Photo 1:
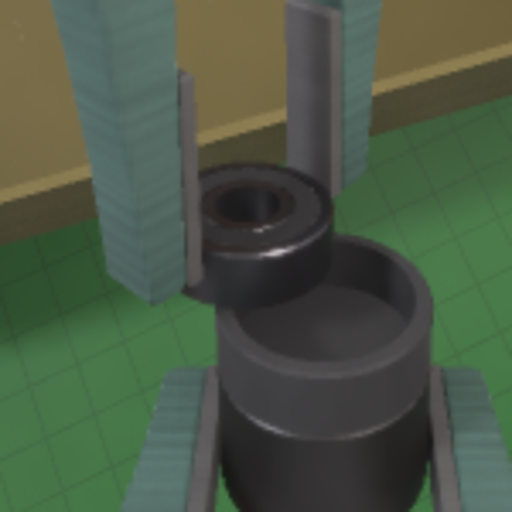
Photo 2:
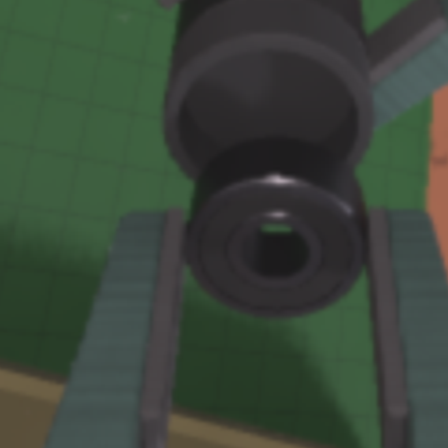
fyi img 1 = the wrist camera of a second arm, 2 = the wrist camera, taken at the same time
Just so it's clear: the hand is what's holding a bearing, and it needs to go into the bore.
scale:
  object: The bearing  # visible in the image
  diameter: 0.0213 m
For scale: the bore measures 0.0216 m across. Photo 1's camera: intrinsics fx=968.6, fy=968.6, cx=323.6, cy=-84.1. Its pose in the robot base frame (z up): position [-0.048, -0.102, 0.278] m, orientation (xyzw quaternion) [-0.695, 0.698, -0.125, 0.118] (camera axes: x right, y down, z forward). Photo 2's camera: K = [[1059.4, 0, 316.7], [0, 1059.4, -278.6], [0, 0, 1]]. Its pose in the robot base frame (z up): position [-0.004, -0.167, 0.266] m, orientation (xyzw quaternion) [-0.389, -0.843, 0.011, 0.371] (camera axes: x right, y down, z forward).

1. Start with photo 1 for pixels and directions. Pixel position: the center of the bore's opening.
(324, 295)
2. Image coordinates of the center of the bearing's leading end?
(246, 253)
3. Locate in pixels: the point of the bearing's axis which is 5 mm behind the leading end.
(247, 217)
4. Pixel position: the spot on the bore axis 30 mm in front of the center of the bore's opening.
(324, 60)
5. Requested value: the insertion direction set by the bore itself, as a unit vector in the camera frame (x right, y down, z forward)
[0.00, 0.96, 0.29]
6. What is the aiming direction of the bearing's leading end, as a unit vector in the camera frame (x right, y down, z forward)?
[-0.03, 0.97, 0.25]
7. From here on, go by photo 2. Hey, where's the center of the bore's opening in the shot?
(268, 125)
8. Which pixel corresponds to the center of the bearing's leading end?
(278, 206)
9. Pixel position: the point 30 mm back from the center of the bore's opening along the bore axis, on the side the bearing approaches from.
(263, 351)
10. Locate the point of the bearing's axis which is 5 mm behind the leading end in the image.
(276, 239)
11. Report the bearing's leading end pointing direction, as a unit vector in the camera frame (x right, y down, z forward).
[0.02, -0.34, 0.94]
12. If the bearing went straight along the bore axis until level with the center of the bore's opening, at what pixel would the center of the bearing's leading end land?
(278, 202)
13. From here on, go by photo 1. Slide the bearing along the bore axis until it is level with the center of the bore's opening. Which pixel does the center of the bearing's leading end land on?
(247, 258)
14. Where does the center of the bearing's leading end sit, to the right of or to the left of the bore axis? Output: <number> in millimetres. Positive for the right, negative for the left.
-9
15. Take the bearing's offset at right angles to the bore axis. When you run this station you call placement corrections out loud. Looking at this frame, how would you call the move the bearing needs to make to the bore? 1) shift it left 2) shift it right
2
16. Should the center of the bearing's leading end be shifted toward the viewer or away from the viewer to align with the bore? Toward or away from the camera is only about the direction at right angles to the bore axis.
toward
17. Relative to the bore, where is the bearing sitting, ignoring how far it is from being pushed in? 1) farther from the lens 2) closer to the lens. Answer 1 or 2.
1
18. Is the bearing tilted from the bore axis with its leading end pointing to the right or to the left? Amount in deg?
left, 1.6°
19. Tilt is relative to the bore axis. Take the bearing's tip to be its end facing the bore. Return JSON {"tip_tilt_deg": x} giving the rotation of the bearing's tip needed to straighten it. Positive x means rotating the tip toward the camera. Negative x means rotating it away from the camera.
{"tip_tilt_deg": -1.9}
